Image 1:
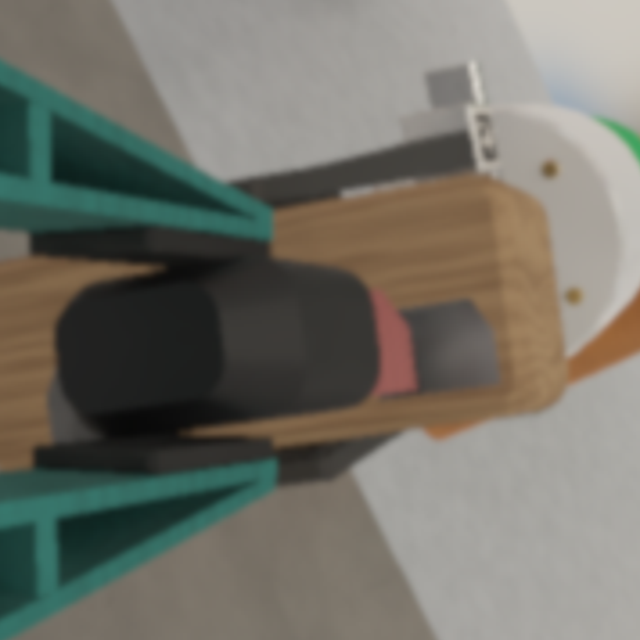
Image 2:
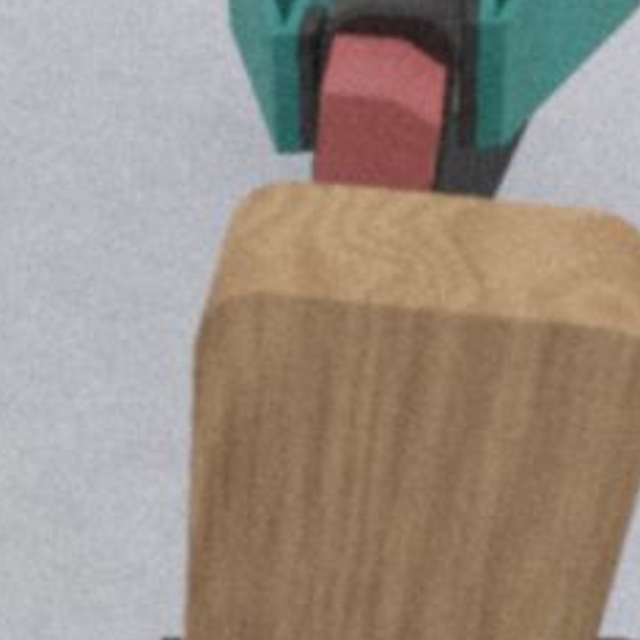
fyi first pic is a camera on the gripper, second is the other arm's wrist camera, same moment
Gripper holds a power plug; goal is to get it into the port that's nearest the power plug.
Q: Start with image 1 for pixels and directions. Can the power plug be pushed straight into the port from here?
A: Yes. It's lined up and straight, so guide it straight in.
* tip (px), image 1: (340, 348)
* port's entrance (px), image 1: (433, 348)
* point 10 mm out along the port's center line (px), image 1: (404, 348)
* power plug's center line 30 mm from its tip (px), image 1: (188, 348)
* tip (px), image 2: (372, 179)
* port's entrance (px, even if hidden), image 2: (350, 316)
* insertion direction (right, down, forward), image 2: [-0.19, 0.64, -0.75]
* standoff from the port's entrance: 27.9 mm
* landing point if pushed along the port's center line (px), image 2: (350, 319)
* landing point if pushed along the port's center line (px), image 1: (431, 348)
